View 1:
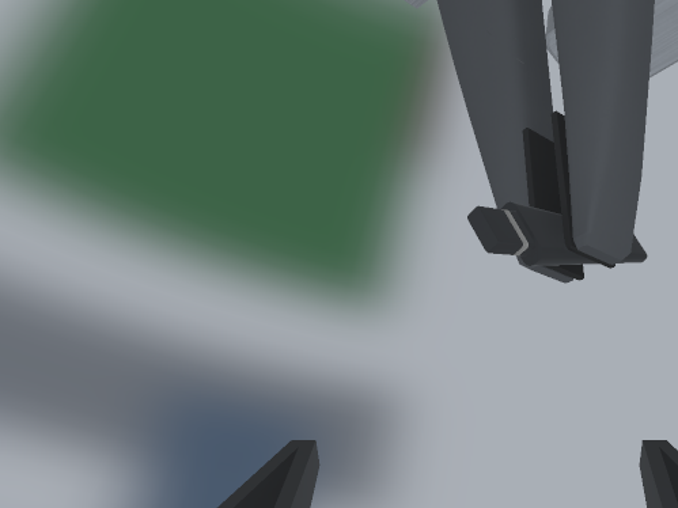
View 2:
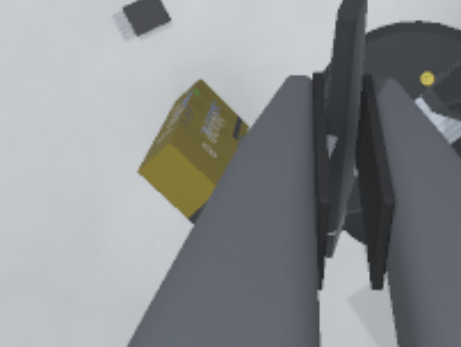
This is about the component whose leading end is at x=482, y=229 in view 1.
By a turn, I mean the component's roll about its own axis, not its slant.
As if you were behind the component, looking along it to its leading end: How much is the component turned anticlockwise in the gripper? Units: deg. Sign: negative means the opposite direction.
-18

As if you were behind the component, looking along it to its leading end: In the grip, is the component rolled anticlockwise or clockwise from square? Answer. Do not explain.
clockwise

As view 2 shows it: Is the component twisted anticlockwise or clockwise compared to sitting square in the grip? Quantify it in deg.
clockwise, 18°

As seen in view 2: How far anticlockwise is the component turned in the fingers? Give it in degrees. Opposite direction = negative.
-18
